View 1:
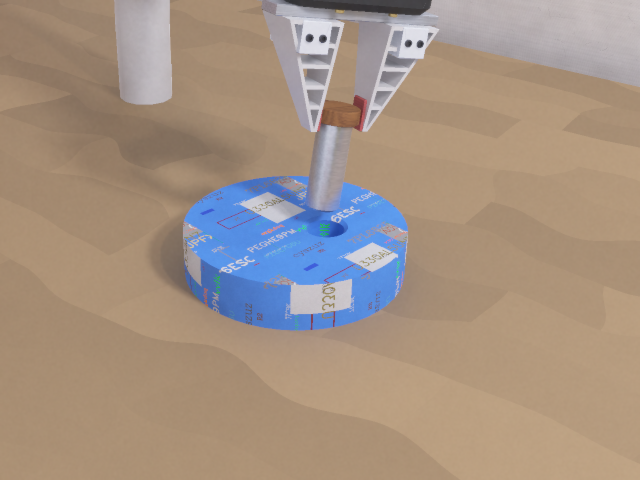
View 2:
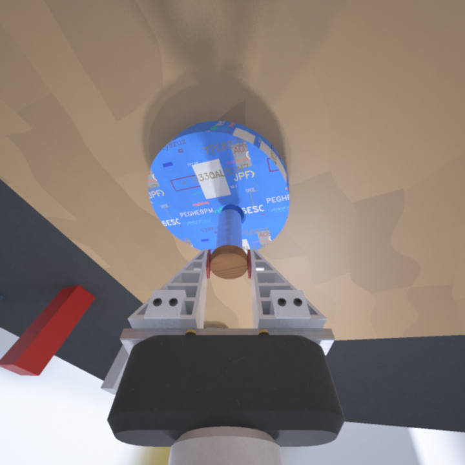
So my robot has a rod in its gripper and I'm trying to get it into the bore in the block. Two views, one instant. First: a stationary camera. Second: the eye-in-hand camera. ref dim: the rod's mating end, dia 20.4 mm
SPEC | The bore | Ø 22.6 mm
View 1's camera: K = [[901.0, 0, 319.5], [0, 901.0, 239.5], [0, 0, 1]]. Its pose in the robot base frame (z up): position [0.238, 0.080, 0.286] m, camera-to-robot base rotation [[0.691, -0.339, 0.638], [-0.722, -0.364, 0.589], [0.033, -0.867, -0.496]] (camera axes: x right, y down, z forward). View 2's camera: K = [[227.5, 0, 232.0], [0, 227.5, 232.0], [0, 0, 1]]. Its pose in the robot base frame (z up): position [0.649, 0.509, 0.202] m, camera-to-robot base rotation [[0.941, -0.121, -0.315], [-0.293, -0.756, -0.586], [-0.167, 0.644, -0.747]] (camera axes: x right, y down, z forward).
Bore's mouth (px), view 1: (325, 226)
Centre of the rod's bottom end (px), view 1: (321, 206)
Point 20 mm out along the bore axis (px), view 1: (326, 196)
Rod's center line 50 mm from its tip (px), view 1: (334, 124)
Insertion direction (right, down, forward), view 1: [-0.03, 0.87, 0.50]
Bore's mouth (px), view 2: (232, 215)
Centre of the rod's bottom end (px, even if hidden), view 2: (229, 218)
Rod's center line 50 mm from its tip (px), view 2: (229, 256)
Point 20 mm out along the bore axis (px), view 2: (228, 228)
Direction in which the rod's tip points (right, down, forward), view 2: [0.00, -0.60, 0.80]
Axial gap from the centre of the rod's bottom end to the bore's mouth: 10.8 mm
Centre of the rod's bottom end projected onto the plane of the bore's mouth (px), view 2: (231, 211)
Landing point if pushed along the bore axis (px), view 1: (321, 222)
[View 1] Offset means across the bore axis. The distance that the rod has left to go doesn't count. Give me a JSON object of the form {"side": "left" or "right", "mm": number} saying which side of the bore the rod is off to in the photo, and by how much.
{"side": "left", "mm": 2.7}
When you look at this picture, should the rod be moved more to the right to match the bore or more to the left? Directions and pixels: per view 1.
right
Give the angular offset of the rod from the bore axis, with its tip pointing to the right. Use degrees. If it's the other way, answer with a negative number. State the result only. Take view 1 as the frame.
-7
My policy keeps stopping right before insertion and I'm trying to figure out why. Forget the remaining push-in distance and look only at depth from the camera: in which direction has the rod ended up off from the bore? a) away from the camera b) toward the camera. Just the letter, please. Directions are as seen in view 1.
a
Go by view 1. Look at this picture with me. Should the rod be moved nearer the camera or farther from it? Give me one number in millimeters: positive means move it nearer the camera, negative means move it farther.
+3.9 mm
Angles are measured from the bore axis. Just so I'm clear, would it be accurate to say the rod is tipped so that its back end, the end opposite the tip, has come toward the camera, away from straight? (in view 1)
No
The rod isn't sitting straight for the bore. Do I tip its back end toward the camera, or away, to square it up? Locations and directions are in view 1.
Toward
